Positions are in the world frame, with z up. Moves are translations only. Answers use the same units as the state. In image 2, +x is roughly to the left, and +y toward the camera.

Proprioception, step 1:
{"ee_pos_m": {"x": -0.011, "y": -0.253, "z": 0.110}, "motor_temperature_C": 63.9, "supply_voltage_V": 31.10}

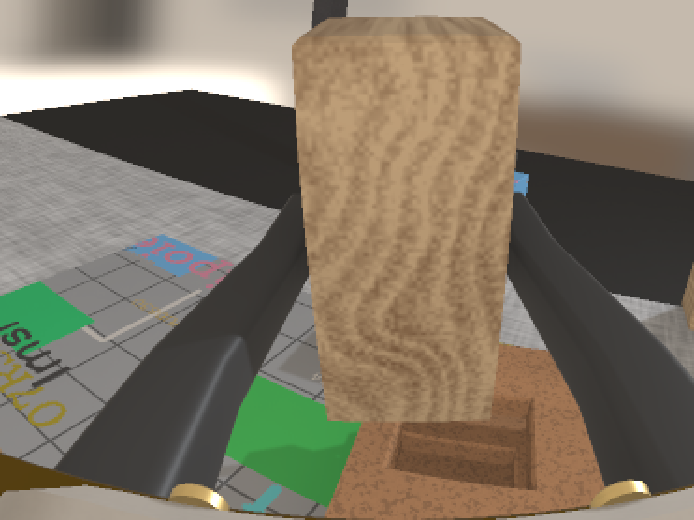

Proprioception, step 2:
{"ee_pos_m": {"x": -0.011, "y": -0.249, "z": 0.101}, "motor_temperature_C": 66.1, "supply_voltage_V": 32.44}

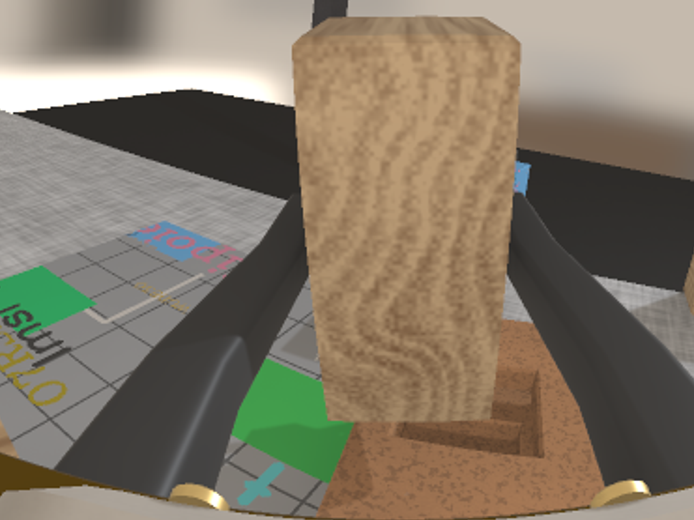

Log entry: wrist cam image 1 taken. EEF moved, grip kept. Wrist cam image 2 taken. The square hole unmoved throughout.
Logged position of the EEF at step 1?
{"x": -0.011, "y": -0.253, "z": 0.110}
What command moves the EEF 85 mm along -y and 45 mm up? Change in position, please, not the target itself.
{"x": 0.000, "y": -0.085, "z": 0.045}
